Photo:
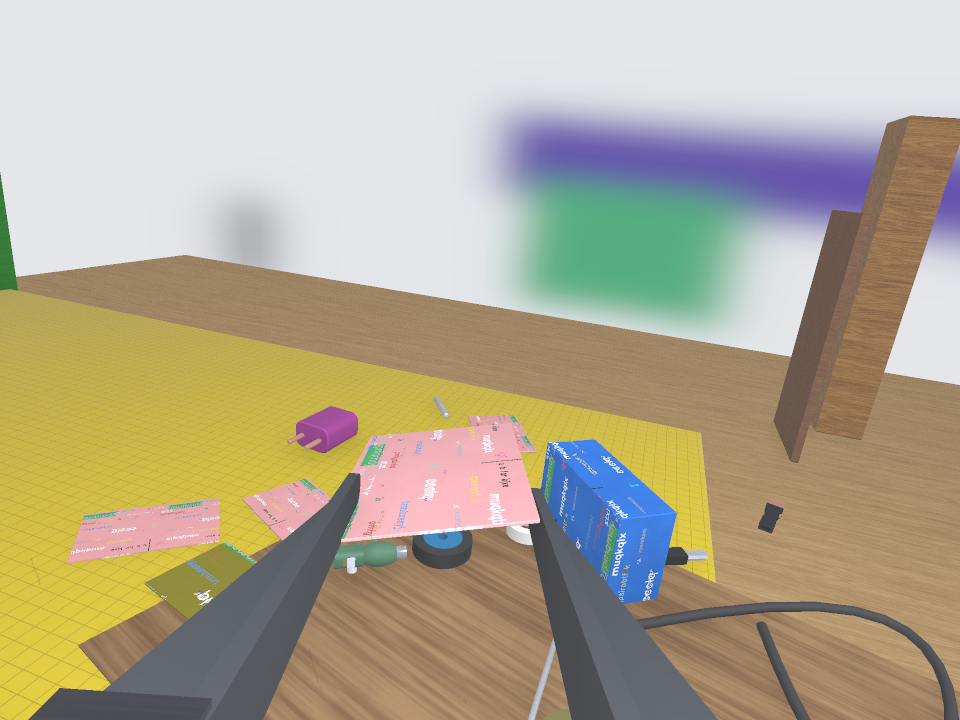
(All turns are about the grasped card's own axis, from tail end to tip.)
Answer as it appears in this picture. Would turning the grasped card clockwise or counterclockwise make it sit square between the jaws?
Clockwise
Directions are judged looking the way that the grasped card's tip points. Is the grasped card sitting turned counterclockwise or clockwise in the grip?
Counterclockwise
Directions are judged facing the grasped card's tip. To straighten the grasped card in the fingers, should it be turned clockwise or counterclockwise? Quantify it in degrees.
Counterclockwise, 11°
